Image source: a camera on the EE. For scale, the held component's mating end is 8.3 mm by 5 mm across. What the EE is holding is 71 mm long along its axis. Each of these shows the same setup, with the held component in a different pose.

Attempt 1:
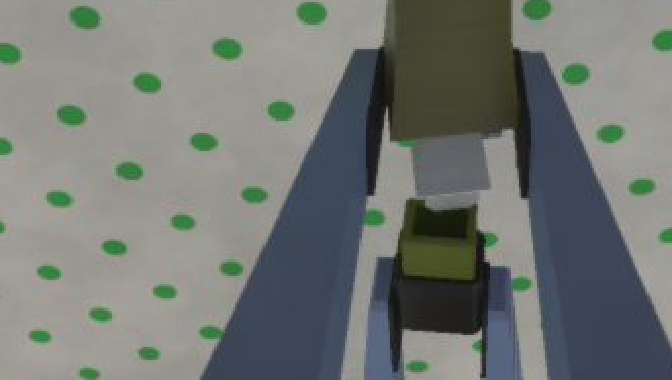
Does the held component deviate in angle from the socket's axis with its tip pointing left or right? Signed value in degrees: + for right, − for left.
0
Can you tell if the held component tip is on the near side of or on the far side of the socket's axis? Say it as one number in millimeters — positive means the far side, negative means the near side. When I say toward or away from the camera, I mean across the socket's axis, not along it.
-0.1
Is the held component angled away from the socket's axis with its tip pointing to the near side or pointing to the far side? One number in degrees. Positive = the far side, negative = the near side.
2
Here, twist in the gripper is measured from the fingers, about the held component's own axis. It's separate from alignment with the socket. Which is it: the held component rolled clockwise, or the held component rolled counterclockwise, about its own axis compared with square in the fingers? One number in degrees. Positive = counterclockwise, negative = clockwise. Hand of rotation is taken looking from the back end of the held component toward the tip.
8
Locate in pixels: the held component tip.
(450, 200)

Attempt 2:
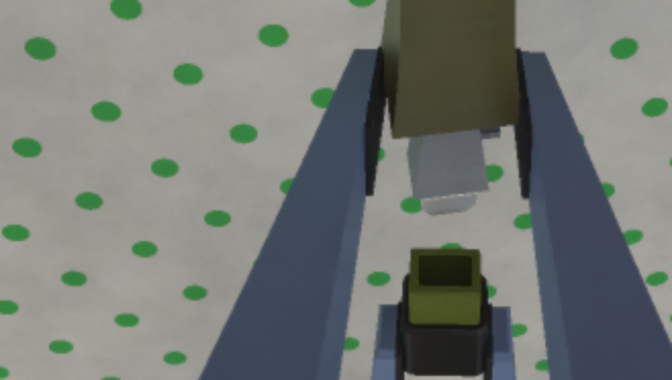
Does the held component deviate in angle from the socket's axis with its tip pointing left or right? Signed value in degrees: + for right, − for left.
0
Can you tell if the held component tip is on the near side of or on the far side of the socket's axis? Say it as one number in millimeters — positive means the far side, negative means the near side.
1.9
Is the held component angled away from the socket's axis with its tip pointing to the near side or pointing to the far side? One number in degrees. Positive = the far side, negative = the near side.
0
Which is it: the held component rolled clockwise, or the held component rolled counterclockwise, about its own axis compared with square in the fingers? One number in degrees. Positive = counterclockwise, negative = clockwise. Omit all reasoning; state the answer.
10
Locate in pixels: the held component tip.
(446, 204)

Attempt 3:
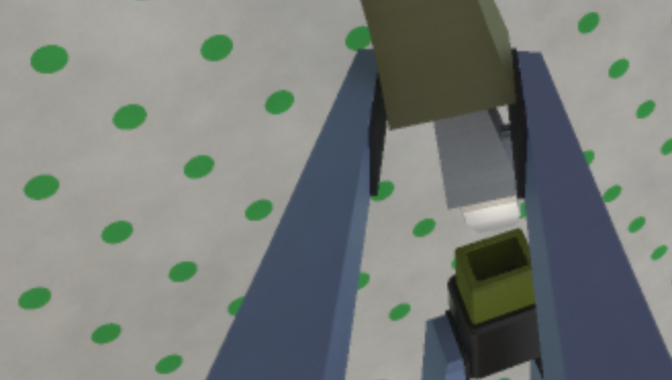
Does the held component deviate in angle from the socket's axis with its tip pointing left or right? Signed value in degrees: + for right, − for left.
13
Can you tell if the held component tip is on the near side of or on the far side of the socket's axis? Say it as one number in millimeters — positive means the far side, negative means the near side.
-1.3
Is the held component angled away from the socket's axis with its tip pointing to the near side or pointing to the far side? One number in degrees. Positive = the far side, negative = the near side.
-9
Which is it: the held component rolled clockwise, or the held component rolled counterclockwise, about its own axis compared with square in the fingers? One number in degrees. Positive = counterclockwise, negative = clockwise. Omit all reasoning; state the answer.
2
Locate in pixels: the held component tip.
(496, 220)

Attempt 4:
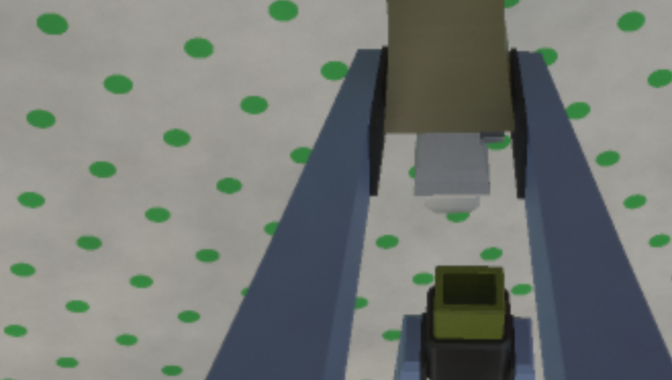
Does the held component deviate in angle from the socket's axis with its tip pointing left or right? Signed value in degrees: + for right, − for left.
2
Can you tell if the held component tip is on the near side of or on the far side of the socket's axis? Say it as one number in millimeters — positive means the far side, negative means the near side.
3.2
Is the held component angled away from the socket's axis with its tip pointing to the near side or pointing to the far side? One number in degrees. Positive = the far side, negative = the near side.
-3
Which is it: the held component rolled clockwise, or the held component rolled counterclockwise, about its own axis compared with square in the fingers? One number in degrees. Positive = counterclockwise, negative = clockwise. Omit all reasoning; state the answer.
1
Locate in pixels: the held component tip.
(452, 203)

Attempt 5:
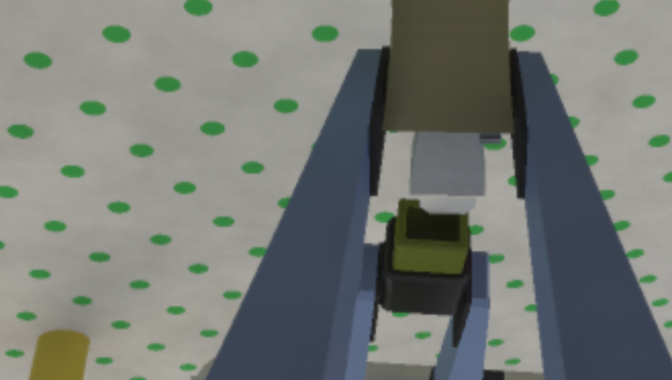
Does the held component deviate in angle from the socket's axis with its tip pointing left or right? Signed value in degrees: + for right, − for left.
7
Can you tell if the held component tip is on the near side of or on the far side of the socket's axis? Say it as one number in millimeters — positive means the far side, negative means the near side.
-0.9
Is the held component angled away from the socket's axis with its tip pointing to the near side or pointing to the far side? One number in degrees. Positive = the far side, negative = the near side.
-8
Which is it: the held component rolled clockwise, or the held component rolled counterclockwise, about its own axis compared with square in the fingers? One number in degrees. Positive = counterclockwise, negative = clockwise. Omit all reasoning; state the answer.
0
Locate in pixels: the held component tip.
(447, 204)
